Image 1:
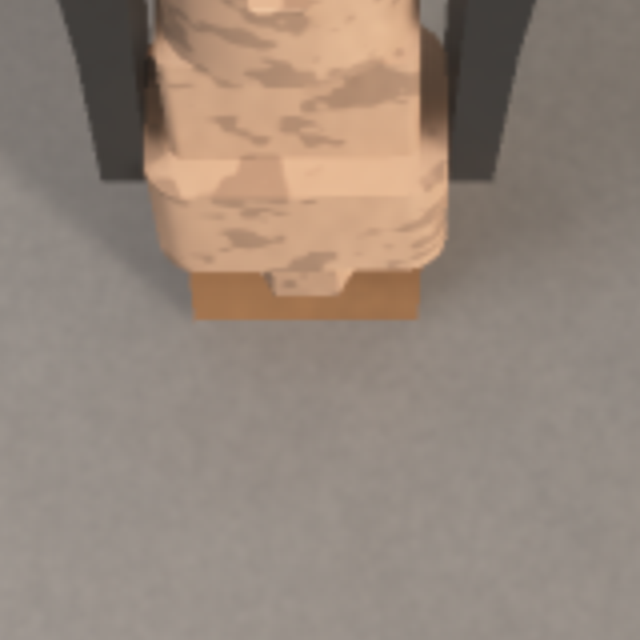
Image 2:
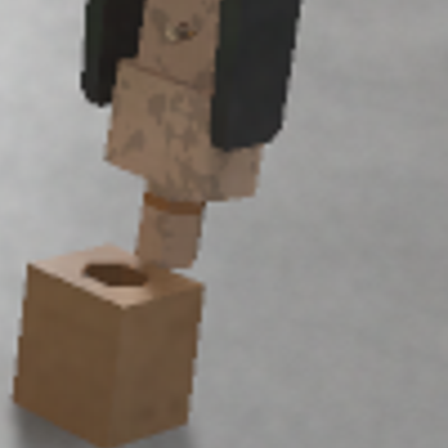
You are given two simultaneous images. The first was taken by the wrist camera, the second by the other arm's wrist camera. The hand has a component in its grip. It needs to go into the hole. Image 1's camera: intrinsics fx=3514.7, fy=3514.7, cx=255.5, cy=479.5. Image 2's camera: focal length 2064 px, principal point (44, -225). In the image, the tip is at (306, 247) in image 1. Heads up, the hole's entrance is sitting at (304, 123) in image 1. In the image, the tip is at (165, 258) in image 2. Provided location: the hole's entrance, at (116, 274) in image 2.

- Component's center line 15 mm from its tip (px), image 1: (297, 136)
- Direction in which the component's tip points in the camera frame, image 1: [0.04, 0.29, 0.96]
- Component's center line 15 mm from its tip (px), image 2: (189, 109)
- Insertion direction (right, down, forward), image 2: [-0.11, 0.99, 0.11]
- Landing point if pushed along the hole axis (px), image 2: (165, 261)
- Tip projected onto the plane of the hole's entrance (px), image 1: (306, 249)

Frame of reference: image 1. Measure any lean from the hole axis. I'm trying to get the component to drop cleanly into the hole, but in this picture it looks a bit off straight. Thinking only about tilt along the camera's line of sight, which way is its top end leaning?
Toward the camera

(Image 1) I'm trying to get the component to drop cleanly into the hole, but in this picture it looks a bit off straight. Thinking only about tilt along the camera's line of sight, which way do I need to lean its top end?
Away from the camera

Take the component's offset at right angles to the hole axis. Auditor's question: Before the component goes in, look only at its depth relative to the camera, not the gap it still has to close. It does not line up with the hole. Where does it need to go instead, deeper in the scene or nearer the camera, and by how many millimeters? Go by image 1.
Deeper in the scene, 7.1 mm
